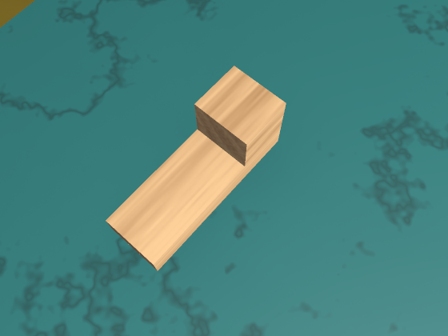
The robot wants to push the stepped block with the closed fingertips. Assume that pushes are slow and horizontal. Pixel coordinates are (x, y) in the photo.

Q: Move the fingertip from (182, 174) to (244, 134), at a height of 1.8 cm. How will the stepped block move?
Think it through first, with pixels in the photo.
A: In the photo, it goes mostly right.
The center of mass is at (211, 157).
The push's line passes through the center of mass.
Pushing right, through the center of mass, slides it with almost no turn.
Answer: It slides along with almost no turn.
